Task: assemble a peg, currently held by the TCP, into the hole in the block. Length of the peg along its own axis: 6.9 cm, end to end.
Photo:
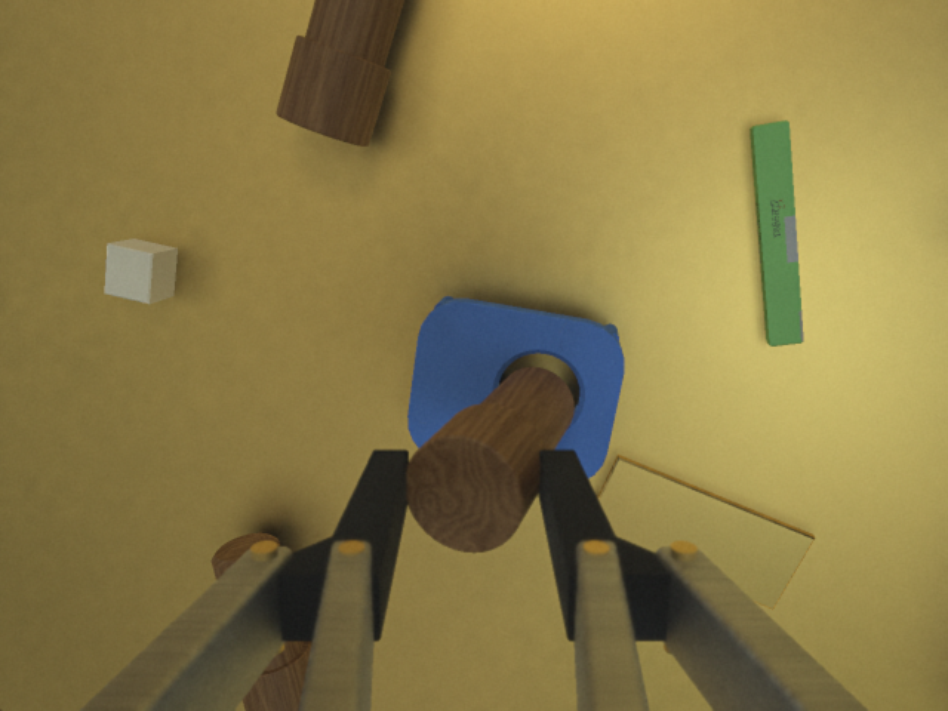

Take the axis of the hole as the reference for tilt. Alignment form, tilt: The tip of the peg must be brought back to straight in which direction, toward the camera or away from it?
The tip must be brought back 2.9° away from the camera.
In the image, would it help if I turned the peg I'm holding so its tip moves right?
No
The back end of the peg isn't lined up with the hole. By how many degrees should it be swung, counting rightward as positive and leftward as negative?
+10.8°
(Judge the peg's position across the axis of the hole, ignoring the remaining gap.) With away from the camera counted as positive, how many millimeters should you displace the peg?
-1 mm
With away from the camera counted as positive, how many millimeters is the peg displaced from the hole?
1 mm
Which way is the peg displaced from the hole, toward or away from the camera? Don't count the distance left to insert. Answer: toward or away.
away
